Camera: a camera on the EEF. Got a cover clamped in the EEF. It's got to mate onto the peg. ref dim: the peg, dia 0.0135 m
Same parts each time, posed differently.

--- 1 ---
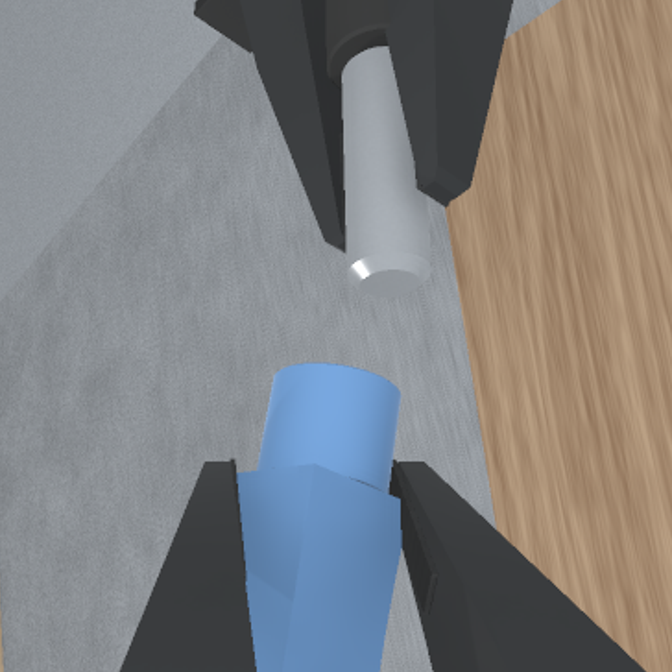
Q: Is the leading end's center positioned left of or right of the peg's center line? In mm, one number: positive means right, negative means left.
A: -8.7
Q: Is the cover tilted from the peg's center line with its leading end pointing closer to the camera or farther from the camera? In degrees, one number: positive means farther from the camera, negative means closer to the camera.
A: 0
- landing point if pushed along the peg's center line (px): (334, 276)

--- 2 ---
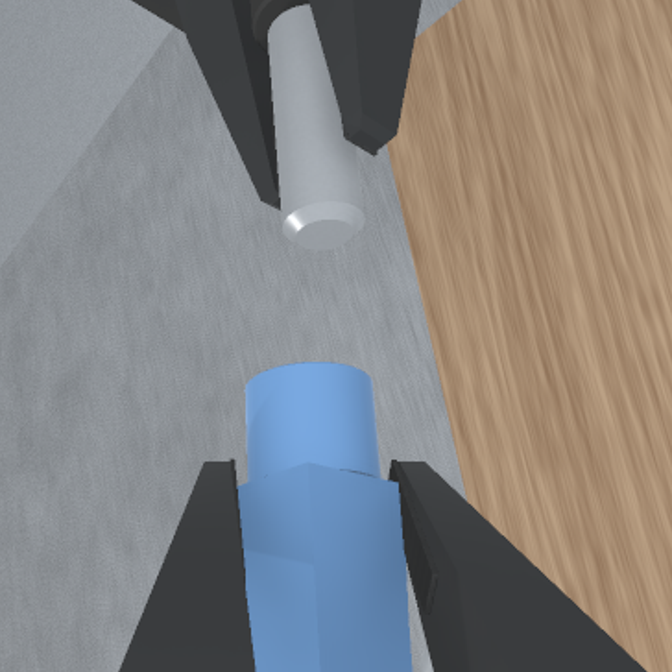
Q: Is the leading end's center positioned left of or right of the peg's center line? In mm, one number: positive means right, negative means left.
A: -4.7
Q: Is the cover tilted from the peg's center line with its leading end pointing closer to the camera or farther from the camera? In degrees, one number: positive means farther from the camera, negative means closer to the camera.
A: 0
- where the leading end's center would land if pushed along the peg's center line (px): (295, 238)

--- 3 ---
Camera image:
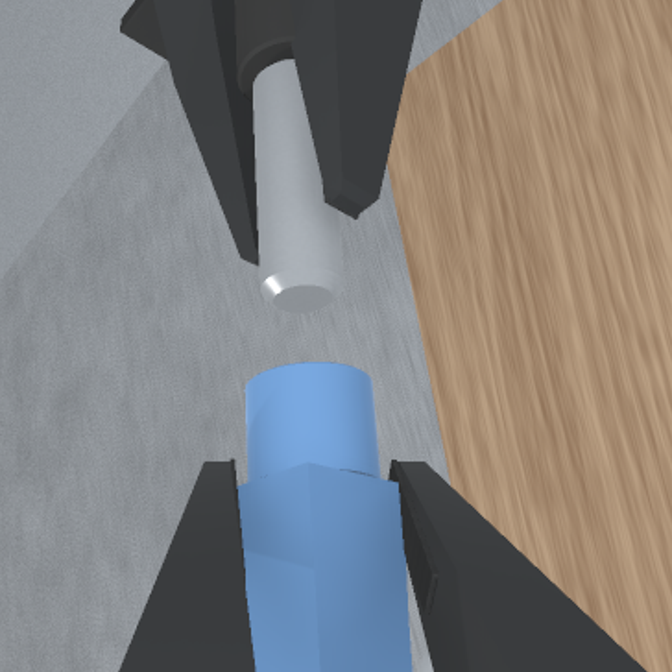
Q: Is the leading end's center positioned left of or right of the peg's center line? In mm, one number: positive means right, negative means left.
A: 0.0
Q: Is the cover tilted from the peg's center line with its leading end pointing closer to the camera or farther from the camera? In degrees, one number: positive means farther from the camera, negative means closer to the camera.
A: 0
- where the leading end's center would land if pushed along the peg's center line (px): (302, 299)

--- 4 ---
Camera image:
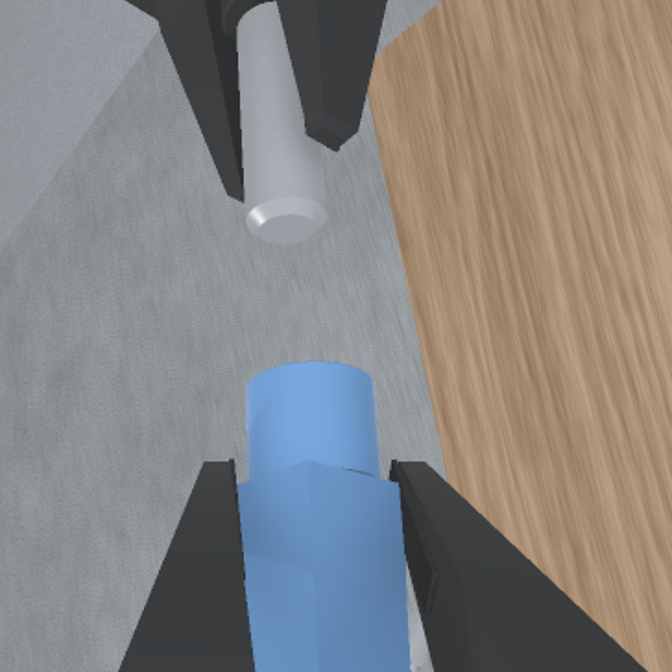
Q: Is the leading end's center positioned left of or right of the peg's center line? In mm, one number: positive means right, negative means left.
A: 1.8
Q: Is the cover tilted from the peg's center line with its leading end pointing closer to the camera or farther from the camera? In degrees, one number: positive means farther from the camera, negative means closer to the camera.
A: 2
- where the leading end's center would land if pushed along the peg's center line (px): (297, 226)

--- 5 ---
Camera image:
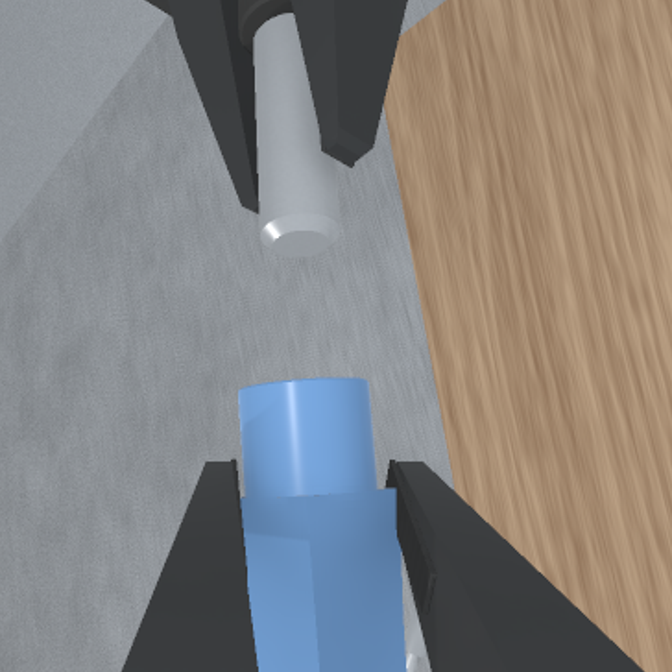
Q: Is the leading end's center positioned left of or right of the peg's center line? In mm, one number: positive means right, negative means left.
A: -0.8
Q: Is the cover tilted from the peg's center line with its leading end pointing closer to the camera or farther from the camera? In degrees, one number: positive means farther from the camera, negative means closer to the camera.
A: -14
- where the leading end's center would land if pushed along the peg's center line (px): (294, 220)

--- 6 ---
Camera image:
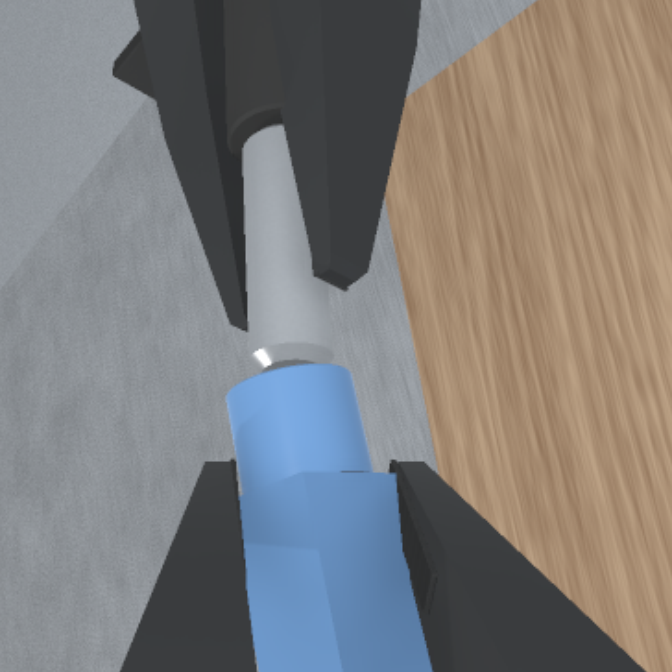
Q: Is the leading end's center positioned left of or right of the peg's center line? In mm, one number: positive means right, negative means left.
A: -0.7
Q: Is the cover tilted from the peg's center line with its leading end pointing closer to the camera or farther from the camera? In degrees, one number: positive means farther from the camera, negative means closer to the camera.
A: -4
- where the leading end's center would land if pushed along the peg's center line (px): (286, 360)

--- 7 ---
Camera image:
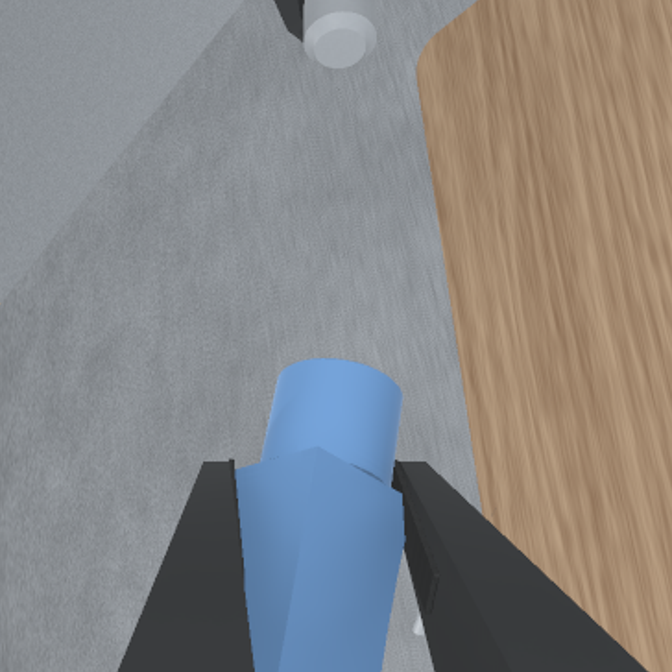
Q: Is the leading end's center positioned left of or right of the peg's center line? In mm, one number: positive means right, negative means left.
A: -0.3
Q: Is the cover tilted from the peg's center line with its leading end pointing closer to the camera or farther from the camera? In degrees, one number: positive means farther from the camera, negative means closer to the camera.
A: 4
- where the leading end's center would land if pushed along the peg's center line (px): (338, 58)

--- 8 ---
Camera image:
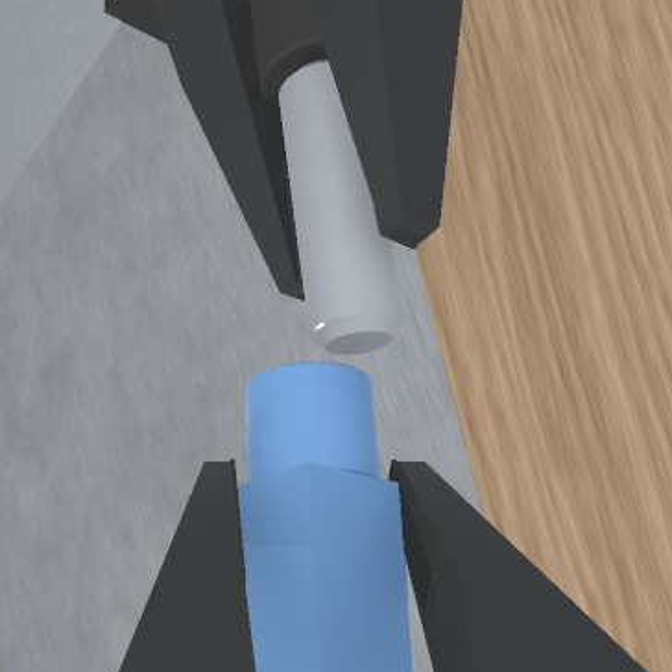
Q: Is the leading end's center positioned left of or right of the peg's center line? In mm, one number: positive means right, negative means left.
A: -8.2
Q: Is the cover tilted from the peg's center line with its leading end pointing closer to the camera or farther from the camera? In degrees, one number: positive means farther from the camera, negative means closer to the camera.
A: 5
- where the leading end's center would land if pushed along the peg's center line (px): (306, 370)
